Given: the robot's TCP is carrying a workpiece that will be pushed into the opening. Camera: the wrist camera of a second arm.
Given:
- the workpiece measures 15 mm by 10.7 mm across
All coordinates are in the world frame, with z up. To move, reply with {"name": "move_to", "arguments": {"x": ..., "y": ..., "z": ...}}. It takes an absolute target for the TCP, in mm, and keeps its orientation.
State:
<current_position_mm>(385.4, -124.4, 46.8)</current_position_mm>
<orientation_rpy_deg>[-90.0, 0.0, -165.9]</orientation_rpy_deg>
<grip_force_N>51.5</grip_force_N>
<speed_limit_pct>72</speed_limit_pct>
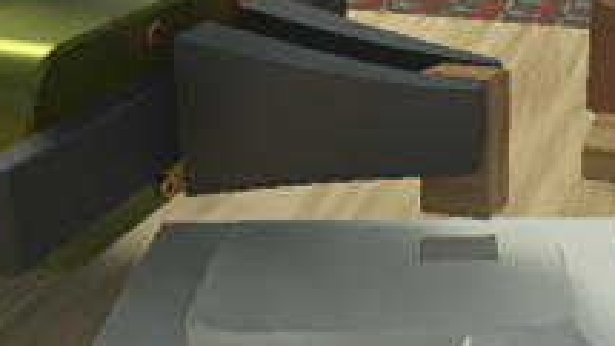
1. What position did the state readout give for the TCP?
(385.4, -124.4, 46.8)
